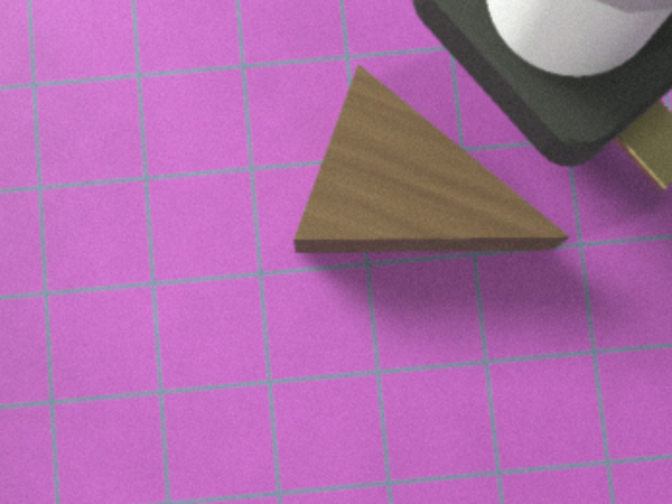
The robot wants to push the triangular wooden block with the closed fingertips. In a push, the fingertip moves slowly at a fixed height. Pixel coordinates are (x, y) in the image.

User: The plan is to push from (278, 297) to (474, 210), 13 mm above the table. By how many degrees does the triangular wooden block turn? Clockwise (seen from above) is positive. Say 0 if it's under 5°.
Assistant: -14
